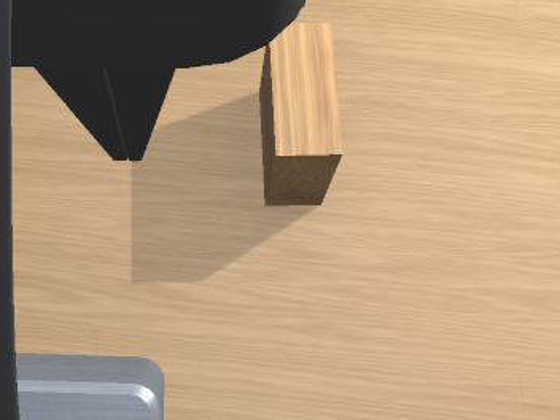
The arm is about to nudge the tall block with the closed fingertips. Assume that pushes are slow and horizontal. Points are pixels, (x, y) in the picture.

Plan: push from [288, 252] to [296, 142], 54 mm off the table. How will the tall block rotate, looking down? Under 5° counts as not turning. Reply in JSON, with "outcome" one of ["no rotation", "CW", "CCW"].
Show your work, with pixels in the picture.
In the picture, it goes mostly up.
The center of mass is at [296, 119]. Projected to the push's height, it's at [298, 111].
The push's line passes through the center of mass.
Pushing up, through the center of mass, slides it with almost no turn.
Answer: {"outcome": "no rotation"}
